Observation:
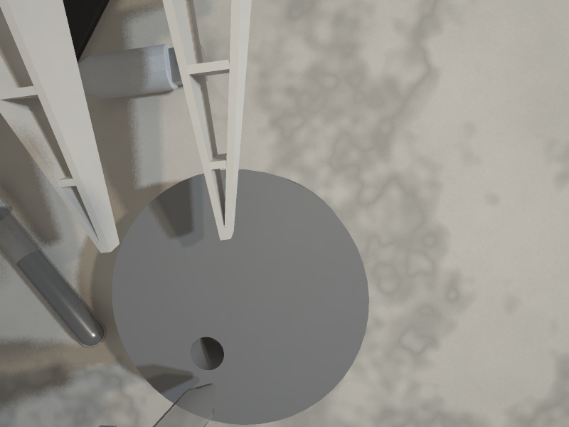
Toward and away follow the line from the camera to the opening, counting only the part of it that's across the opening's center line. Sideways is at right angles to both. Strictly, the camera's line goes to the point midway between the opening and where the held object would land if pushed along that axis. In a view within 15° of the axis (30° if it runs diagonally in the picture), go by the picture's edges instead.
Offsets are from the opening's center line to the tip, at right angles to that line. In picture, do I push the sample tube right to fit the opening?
No
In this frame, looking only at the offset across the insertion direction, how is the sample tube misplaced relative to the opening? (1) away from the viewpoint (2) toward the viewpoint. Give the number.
1
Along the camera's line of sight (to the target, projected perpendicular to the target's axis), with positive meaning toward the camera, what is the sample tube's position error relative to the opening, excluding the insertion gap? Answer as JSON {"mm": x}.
{"mm": -3.0}
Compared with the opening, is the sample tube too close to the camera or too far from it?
Too far
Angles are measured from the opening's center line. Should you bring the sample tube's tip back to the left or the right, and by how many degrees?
The left, 8°
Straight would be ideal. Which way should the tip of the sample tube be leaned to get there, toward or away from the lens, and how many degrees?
Away from the lens, 6°
